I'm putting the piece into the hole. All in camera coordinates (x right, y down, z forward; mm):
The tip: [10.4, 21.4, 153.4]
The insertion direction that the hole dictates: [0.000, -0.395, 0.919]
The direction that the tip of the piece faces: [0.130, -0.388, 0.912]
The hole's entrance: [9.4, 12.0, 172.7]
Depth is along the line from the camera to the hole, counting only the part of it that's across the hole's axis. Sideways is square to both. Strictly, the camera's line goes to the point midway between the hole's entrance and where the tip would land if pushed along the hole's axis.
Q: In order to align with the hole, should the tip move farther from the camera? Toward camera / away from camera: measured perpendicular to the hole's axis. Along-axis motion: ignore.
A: no

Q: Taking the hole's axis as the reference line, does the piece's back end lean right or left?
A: left

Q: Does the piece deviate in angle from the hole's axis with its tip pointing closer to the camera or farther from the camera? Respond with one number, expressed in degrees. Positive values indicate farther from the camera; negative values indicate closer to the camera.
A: 1

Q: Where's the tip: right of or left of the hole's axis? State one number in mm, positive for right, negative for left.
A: 0.9
